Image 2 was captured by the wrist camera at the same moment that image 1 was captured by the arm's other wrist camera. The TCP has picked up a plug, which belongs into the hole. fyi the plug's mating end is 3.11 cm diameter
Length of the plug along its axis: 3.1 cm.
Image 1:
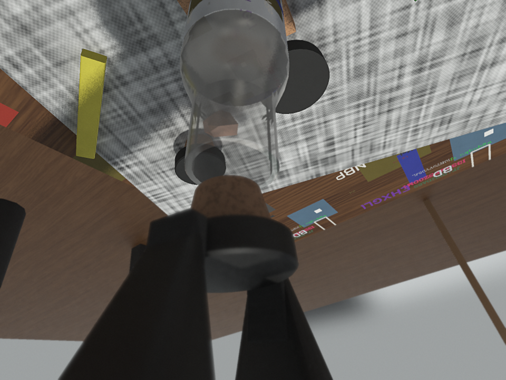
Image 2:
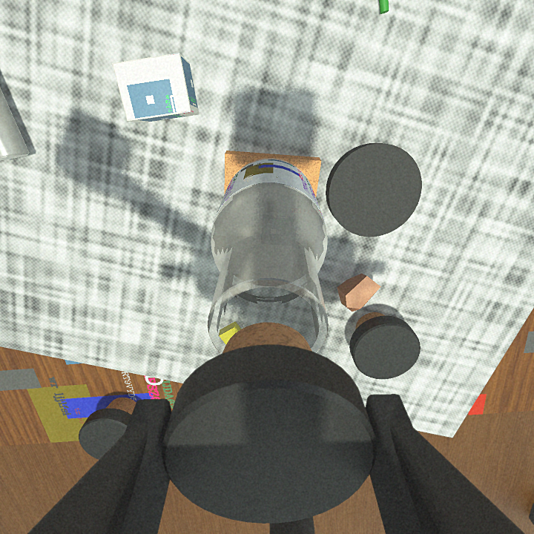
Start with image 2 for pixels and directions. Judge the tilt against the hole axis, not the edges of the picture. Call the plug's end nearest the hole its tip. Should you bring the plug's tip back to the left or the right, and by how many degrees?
The right, 2°
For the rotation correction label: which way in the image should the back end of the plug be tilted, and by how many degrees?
Left, 2°
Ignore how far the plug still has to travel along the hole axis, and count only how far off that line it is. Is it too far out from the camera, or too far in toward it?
Too far out from the camera, 1.7 mm.
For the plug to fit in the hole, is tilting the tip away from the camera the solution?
No
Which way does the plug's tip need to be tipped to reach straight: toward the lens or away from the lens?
Toward the lens, by 4°.
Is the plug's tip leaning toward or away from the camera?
It's leaning away from the camera.
